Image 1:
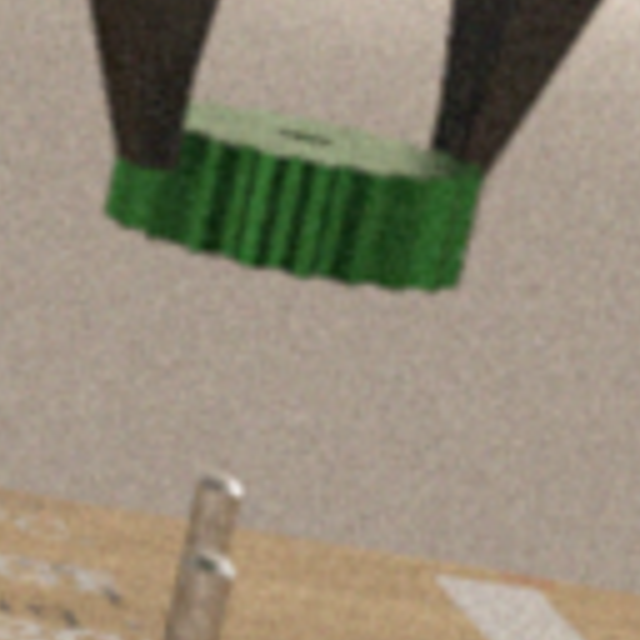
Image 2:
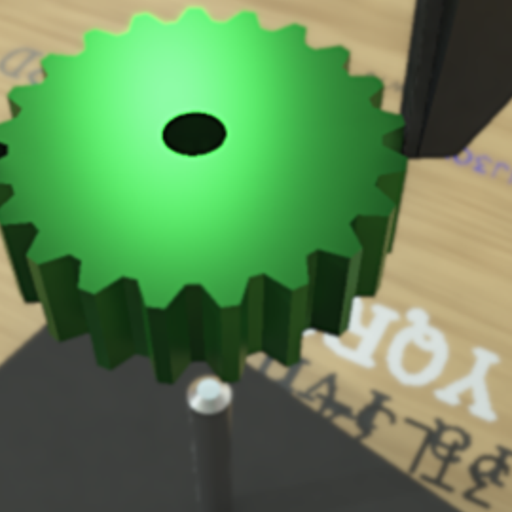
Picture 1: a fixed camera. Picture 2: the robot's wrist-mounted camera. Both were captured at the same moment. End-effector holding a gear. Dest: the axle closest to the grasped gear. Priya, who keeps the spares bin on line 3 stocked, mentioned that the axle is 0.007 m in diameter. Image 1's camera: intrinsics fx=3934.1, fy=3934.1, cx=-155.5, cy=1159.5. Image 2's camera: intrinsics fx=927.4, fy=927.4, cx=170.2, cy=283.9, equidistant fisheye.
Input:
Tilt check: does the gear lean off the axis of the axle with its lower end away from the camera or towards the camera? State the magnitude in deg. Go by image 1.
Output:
0°
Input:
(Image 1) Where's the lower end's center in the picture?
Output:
[280, 247]
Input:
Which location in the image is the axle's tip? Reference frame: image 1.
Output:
[212, 555]
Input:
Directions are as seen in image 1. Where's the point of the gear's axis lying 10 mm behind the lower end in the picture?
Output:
[297, 172]
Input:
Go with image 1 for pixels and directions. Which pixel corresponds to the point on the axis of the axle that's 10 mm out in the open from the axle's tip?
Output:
[228, 484]
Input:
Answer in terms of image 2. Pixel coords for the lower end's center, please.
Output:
[199, 217]
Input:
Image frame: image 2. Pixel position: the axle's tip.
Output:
[208, 389]
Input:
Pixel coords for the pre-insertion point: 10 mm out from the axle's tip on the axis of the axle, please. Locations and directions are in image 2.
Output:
[206, 356]
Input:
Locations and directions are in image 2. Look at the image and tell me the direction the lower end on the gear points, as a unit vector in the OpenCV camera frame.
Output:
[0.06, 0.60, 0.80]
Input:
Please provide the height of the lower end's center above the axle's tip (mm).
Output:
42.2 mm
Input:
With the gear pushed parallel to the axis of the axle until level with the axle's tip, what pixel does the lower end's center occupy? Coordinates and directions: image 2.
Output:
[209, 389]
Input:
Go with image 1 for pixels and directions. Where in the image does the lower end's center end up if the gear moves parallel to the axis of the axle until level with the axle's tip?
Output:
[212, 555]
